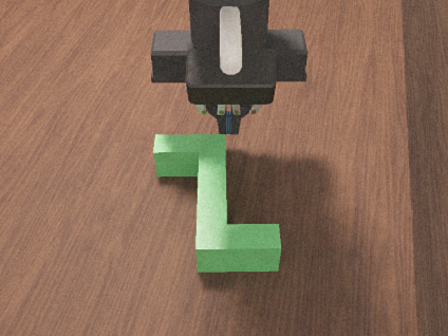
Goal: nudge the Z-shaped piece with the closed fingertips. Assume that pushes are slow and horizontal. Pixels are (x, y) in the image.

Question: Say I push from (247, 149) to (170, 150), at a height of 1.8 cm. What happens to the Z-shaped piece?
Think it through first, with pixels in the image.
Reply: In the image, it goes mostly left.
The center of mass is at (212, 198).
The push's line passes above the center of mass.
Pushing left, above the center of mass, turns it counterclockwise.
Answer: It slides, and turns counterclockwise by about 35° (seen from above).
